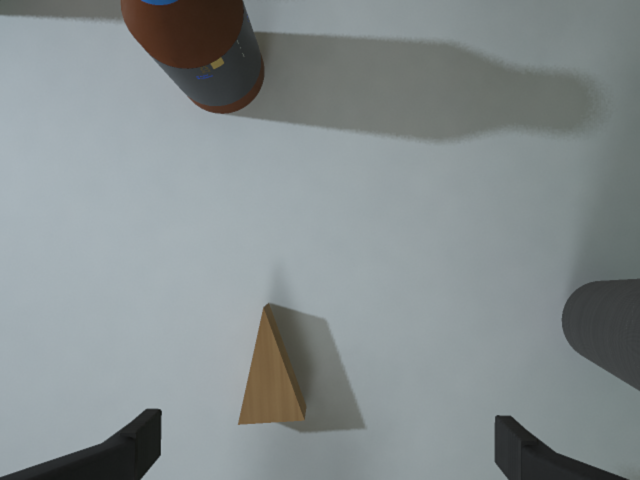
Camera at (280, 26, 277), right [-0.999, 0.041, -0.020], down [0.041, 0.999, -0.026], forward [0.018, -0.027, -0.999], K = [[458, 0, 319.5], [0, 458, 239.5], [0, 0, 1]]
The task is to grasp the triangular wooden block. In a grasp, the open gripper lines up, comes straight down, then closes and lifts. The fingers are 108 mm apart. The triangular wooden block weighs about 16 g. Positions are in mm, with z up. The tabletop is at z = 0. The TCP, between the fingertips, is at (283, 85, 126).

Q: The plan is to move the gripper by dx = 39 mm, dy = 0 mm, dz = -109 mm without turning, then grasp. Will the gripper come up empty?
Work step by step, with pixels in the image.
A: Open fingertips: (163, 359) and (354, 362)
Their height above the table: 18 mm
Way in: clear.
The fingers overlap it by 5 mm from their tips.
Width at the pads: 21 mm
Once gripped, the pads press on it about 15° from head-on.
Weight: about 16 g
Center of mass: (271, 378), 11 mm horizontally from the middle of where it's gripped
The pads can hold that.
Answer: No.
